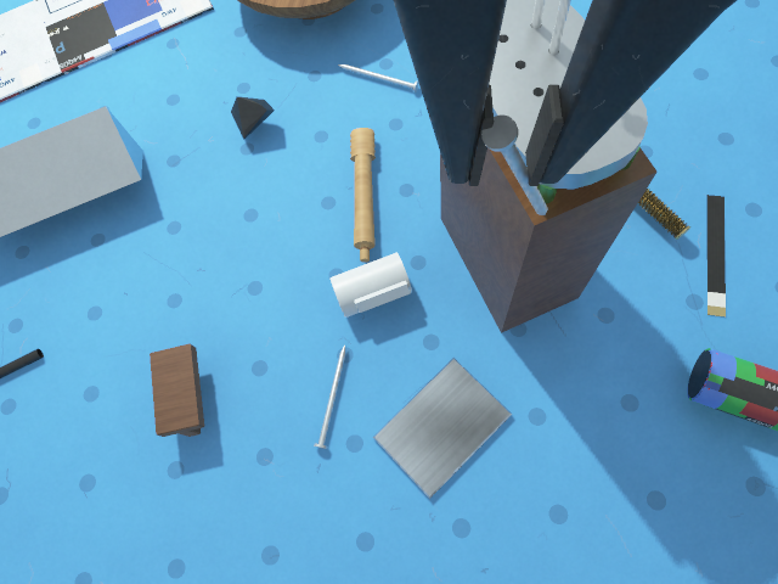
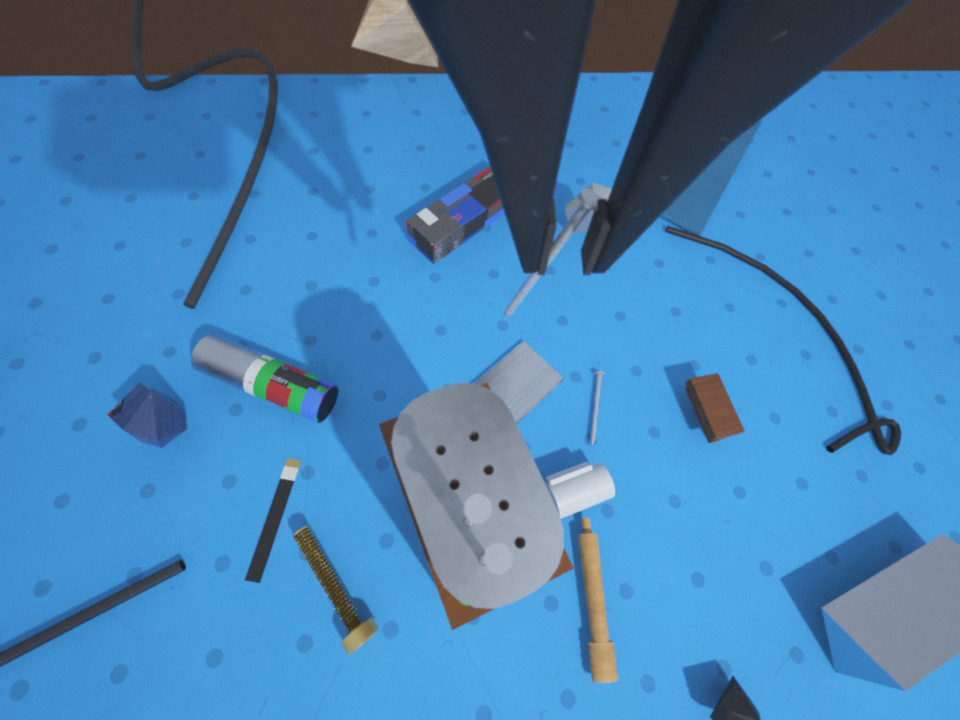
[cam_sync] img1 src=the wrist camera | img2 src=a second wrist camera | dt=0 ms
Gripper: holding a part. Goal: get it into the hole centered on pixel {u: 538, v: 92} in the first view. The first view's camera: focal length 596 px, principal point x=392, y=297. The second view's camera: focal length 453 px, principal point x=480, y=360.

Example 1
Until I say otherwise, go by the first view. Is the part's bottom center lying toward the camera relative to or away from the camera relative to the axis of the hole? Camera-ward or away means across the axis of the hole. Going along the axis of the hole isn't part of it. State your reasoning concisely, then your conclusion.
The first view: bottom at x=544, y=214, hole at x=538, y=92
The second view: bottom at x=503, y=317, hole at x=488, y=469
Let g be the gap along the axis, d the offset away from the first view's camera, and s the offset to the right in the first view
s ≈ 8.4 mm
In the first view it looks -24.1 mm out along the axis: 0.63 g + 0.78 d - 0.03 s = -24.1
In the second view it looks 38.1 mm out along the axis: 0.21 g - 0.96 d - 0.19 s = 38.1
Solving: g = 10.5 mm, d = -39.1 mm
Final answer: Toward
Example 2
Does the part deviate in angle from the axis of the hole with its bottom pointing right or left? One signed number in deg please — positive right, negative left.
15
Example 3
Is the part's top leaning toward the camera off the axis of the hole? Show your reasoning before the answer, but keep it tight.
Bottom at x=544, y=214
30 mm back along its center line: x=516, y=162
If it were straight, that would be at x=572, y=131
The difference has a component of 36.0 px toward the camera
At about 5.1 px/mm, that's 36.0 / 5.1 = 7.1 mm
Its top leans asin(7.1 / 30) = 14° that way, so its bottom points away from the camera
Final answer: Yes
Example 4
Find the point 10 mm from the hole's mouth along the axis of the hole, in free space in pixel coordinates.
x=544, y=64
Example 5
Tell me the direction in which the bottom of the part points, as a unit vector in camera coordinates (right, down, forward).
[0.39, 0.17, 0.91]
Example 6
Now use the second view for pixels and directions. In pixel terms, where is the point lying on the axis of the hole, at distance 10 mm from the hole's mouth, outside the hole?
x=492, y=462
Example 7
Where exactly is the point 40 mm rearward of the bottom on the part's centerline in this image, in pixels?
x=585, y=207
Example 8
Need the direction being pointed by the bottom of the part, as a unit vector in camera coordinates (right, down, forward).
[-0.39, 0.51, 0.77]
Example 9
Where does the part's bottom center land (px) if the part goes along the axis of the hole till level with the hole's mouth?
x=499, y=334
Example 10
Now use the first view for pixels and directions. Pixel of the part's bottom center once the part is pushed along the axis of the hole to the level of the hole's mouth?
x=537, y=235
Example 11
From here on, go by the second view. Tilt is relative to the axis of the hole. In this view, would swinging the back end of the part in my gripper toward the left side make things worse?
No
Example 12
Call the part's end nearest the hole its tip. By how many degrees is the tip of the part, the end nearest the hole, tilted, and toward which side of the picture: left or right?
15° to the left
